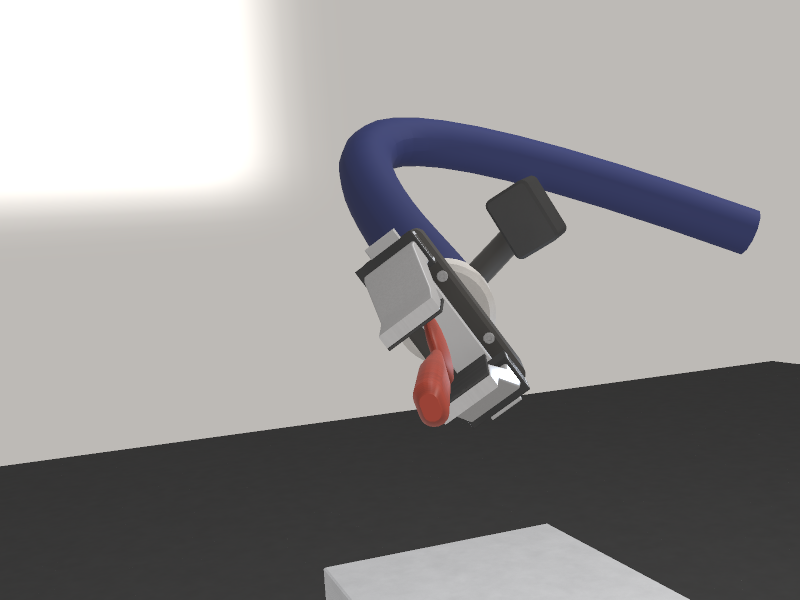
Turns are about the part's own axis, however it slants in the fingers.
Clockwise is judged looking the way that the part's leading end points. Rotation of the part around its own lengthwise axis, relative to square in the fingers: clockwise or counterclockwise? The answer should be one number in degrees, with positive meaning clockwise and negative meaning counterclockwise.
-16
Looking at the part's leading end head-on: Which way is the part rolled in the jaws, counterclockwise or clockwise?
clockwise
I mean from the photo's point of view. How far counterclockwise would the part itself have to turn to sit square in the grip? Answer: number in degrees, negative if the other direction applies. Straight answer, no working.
16
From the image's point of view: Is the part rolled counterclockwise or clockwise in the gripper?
clockwise
